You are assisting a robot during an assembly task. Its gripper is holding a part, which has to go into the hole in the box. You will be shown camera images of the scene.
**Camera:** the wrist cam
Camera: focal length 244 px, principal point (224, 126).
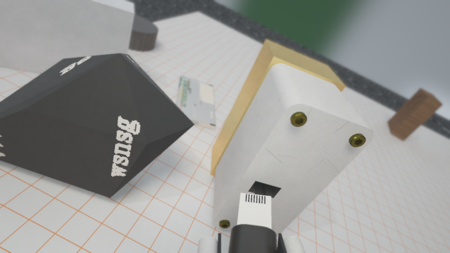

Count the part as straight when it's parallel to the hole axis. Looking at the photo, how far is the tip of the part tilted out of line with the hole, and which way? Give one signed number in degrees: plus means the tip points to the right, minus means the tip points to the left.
8°
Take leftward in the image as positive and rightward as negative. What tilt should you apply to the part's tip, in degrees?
8°
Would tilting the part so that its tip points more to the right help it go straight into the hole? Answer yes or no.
no
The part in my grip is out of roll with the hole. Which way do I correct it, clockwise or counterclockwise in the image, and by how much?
Clockwise, by 22°.
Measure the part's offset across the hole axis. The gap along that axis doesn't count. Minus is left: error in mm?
-4.4 mm
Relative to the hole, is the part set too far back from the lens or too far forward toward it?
Too far forward toward the lens, 3.5 mm.
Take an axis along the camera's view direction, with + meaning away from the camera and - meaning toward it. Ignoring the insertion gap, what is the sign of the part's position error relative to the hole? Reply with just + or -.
-
